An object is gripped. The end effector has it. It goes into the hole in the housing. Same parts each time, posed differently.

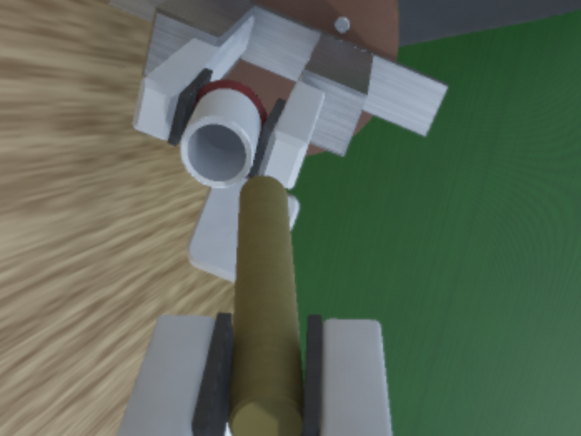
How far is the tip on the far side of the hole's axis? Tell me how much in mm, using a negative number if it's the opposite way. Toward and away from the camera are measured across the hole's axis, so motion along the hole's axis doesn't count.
5.6

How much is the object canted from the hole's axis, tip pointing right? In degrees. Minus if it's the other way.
-4.2

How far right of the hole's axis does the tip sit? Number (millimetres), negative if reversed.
11.9

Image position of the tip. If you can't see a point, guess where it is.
[263, 197]

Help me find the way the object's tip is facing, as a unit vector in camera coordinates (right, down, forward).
[-0.10, -0.58, 0.81]

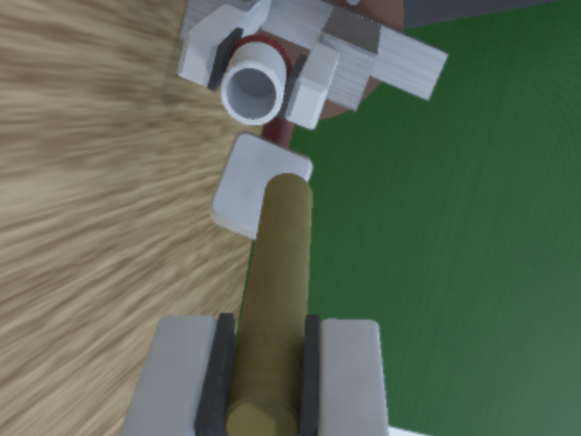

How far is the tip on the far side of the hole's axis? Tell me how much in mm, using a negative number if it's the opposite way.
8.2

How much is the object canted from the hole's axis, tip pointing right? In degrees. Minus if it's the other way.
0.0

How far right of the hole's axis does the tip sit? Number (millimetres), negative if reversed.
12.8

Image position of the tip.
[288, 194]

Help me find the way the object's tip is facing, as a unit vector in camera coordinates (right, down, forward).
[-0.02, -0.59, 0.81]

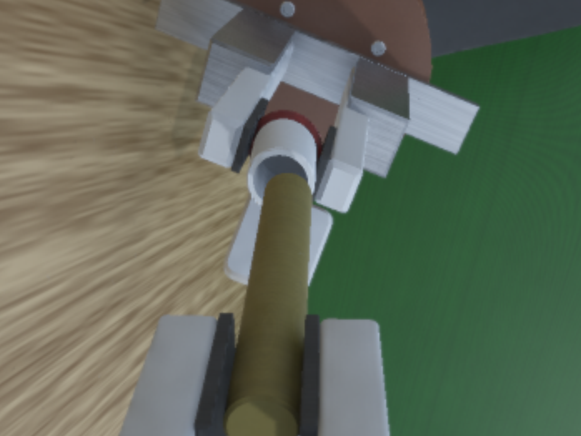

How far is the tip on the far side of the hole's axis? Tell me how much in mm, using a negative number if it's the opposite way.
-0.5

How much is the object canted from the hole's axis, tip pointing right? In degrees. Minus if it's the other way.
0.0

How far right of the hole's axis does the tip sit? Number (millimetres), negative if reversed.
2.1

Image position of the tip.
[288, 194]

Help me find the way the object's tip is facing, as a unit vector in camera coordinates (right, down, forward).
[-0.02, -0.59, 0.81]

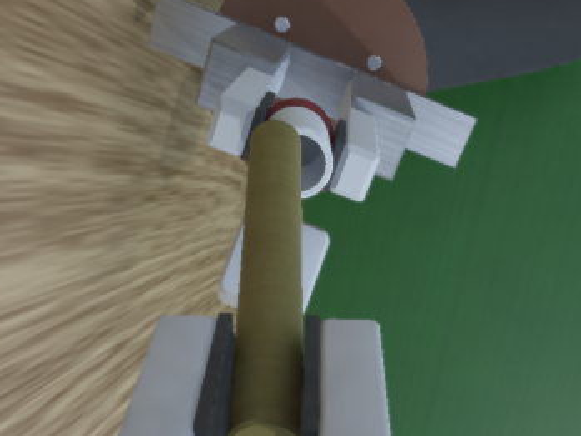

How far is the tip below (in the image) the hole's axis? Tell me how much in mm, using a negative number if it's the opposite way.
-5.6

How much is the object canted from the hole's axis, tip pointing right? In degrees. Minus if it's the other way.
1.1

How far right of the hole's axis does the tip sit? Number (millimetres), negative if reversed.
-4.3

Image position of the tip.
[275, 141]

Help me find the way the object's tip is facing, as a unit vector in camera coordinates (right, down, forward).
[-0.05, -0.74, 0.67]
